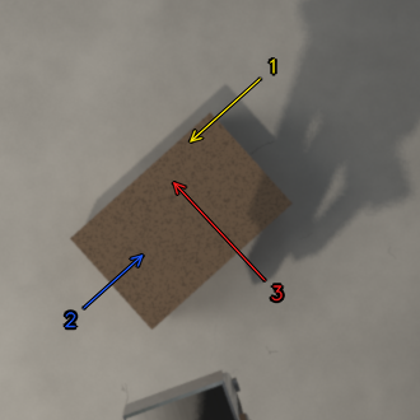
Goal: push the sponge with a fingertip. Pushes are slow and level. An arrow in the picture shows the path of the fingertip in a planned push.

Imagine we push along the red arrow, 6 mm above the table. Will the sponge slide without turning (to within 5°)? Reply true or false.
false
